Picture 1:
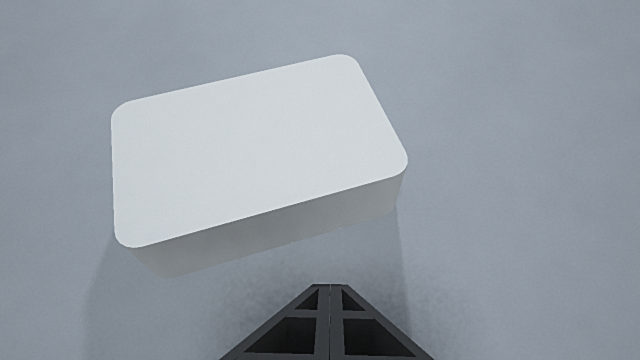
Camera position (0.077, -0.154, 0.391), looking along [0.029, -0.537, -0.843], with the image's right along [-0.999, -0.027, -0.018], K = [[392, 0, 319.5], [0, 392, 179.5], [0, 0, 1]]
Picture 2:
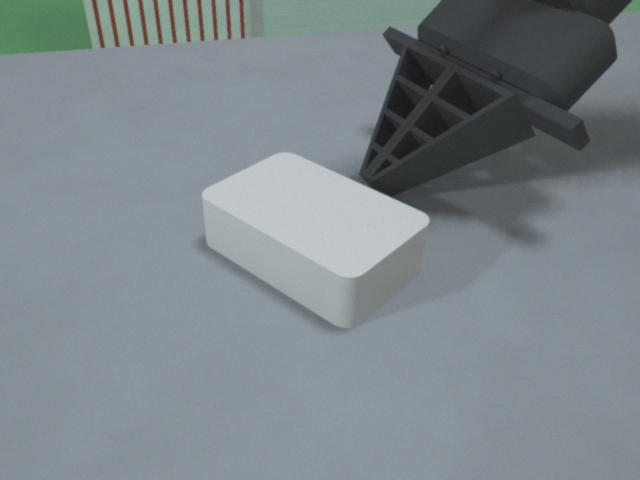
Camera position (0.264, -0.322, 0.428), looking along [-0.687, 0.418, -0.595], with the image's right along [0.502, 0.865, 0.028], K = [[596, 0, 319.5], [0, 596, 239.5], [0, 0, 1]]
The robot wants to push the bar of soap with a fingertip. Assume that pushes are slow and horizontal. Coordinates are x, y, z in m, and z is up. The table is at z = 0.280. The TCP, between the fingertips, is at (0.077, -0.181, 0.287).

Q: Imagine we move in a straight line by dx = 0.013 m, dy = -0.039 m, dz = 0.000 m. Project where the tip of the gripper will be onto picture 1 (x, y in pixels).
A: (290, 181)

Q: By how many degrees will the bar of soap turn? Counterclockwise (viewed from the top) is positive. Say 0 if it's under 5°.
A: 10
